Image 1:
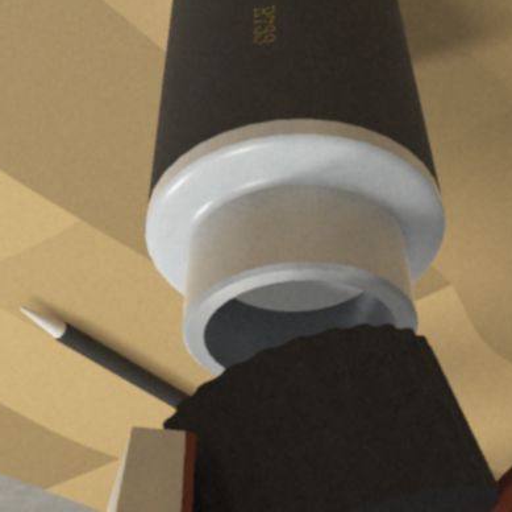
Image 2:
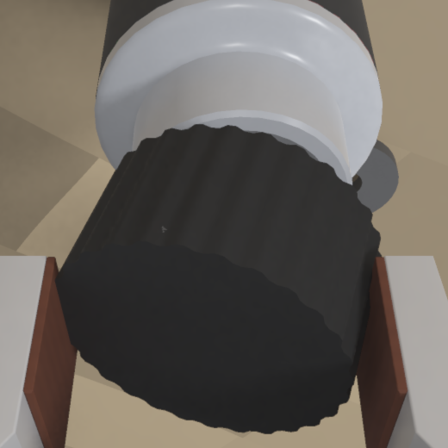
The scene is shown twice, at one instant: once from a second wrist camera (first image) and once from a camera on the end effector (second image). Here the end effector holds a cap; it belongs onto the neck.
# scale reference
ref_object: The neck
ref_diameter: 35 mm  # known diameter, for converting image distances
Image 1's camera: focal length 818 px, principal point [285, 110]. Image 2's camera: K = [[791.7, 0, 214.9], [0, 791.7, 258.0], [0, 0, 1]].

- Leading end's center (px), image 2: [241, 234]
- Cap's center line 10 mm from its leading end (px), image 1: [323, 474]

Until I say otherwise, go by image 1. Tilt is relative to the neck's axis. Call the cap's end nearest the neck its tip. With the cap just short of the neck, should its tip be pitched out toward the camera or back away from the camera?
Back away from the camera

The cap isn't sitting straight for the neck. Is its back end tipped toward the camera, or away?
Away
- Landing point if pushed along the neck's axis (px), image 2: [239, 189]
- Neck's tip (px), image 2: [240, 200]
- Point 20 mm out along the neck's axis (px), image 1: [307, 473]
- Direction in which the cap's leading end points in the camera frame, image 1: [-0.31, -0.70, 0.65]
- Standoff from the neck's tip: 9.3 mm
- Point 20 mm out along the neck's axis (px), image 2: [242, 303]
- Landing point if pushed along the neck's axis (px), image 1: [296, 346]

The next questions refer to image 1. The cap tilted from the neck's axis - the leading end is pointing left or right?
Left
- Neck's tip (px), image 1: [300, 337]

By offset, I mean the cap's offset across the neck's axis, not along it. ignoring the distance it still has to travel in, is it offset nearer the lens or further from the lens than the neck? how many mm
further from the lens, 2.4 mm

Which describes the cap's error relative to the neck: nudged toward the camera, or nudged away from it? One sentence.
It's nudged away from the camera.
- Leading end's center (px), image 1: [299, 404]
